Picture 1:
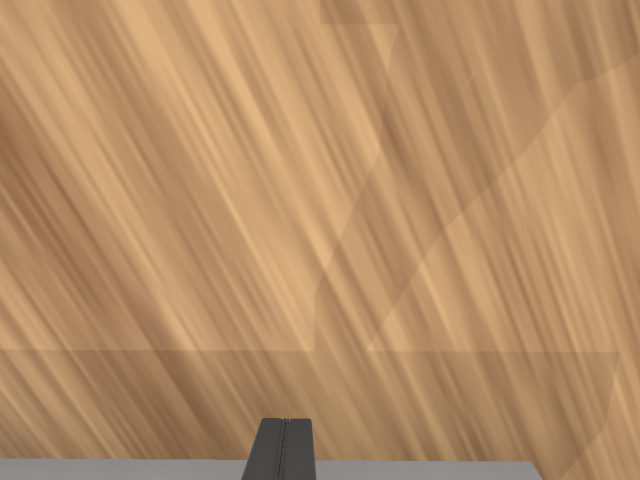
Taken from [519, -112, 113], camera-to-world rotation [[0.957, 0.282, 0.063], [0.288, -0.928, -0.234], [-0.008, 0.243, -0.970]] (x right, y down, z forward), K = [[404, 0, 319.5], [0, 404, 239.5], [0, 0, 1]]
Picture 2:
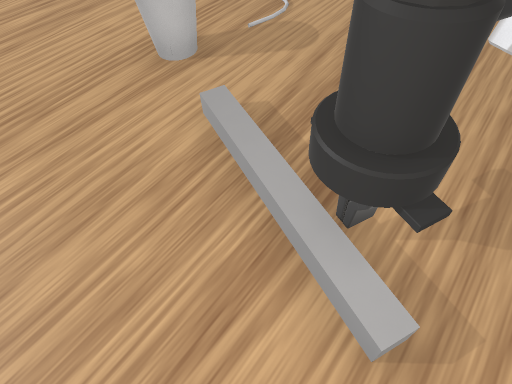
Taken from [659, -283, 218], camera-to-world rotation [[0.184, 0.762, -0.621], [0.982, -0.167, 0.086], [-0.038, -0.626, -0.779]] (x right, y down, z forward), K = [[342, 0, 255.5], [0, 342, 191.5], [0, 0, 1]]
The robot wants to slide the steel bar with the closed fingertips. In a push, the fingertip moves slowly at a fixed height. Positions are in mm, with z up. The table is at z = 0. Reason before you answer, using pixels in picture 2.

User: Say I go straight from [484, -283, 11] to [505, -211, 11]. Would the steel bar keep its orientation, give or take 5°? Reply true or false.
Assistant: Center of mass: [278, 187]
Path: [226, 187] to [322, 192]
Looking along the push, its line passes 2 mm right of the center of mass.
That leaves almost no lever to turn it.
Answer: true
